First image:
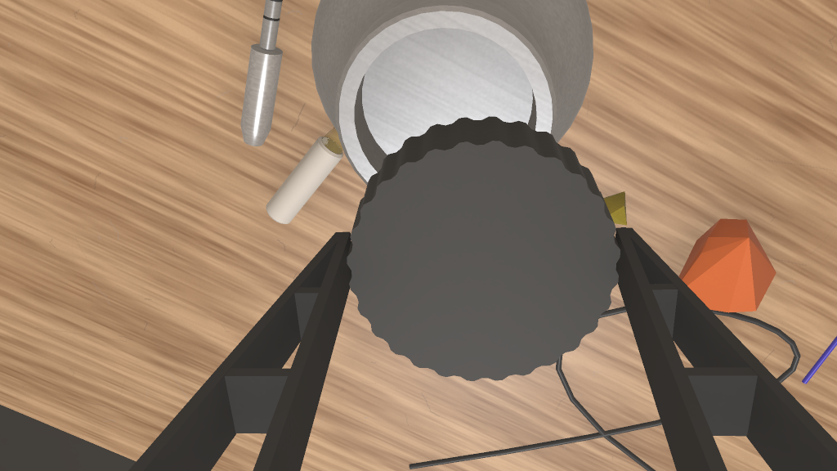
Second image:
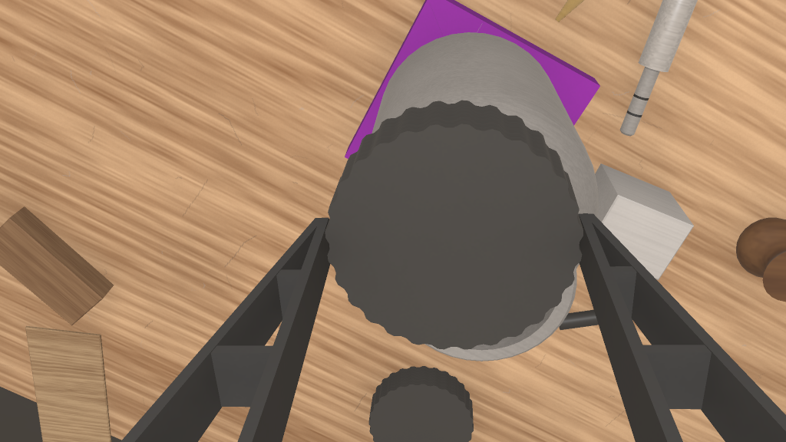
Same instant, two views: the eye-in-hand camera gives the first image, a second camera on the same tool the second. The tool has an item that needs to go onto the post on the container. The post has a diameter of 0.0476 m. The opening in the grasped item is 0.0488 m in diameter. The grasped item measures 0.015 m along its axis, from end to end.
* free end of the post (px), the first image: (444, 119)
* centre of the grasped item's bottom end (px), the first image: (480, 237)
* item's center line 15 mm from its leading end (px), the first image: (482, 269)
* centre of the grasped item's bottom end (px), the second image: (453, 214)
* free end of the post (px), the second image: (482, 286)
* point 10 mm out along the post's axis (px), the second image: (484, 307)
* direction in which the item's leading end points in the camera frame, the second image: [0.09, -0.45, 0.89]
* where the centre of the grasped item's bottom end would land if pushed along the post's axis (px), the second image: (452, 199)
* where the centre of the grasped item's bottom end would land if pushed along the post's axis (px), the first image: (480, 219)

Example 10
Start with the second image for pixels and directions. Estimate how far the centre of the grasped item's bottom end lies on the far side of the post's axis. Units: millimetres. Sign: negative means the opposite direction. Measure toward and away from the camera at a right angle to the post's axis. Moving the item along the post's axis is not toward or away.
-24.4

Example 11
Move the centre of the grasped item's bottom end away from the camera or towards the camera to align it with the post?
away

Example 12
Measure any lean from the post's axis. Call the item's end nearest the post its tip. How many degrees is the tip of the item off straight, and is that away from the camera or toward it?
2°, toward the camera

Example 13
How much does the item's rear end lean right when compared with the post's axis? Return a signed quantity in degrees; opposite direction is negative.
-1

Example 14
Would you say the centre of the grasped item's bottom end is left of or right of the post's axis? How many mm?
left, 6.0 mm

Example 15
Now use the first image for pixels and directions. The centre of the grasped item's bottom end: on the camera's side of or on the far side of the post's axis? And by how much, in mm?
far side, 23.7 mm

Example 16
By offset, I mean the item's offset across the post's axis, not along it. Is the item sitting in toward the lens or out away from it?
out
